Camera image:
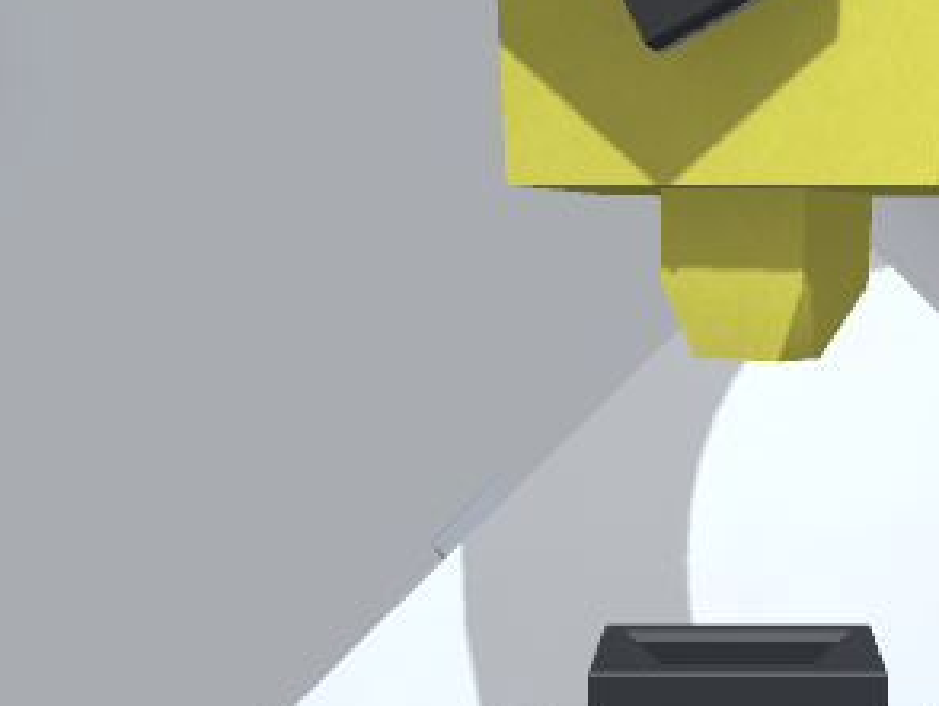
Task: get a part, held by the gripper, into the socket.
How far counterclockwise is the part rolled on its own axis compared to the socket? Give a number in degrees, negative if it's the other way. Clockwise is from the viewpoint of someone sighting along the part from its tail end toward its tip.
-22.1
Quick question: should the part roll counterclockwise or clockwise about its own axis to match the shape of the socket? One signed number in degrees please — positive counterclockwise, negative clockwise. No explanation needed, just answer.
22.1
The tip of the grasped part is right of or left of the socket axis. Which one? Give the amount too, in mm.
0.9 mm right
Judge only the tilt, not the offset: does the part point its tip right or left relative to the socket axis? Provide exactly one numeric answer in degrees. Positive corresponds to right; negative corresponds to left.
-1.2
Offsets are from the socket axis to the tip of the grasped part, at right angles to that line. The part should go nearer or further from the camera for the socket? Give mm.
Nearer, 2.6 mm.
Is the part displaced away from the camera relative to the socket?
Yes
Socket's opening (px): (737, 647)
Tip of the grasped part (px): (746, 357)
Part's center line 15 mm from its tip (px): (750, 186)
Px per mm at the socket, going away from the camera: 3.0
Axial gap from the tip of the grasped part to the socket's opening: 28.1 mm
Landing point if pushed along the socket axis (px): (746, 639)
